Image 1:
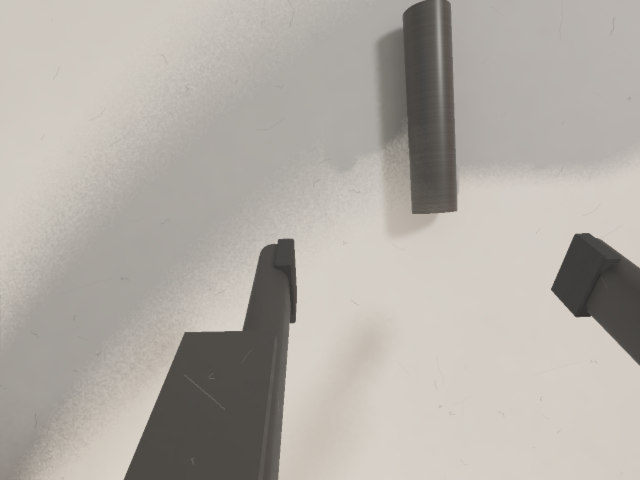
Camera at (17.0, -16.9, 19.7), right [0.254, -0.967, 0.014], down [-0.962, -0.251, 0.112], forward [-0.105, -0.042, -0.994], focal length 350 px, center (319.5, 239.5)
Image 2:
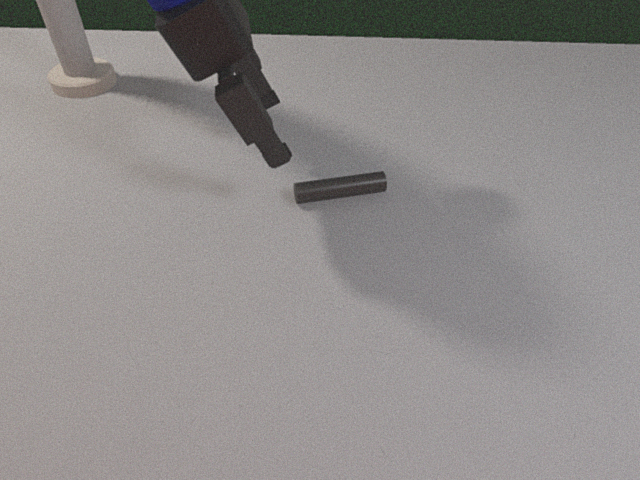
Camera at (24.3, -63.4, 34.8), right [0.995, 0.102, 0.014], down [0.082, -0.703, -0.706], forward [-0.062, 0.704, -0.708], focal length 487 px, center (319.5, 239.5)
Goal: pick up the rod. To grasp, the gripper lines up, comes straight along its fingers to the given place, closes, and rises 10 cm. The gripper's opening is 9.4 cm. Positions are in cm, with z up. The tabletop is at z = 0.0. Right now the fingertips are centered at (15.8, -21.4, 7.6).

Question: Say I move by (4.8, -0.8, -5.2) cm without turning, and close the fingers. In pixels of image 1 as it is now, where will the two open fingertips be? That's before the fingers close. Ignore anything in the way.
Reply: (340, 158) and (533, 155)

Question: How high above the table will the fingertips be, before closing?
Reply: 2.4 cm

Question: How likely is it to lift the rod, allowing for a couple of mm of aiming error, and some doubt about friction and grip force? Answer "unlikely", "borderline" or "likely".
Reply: unlikely
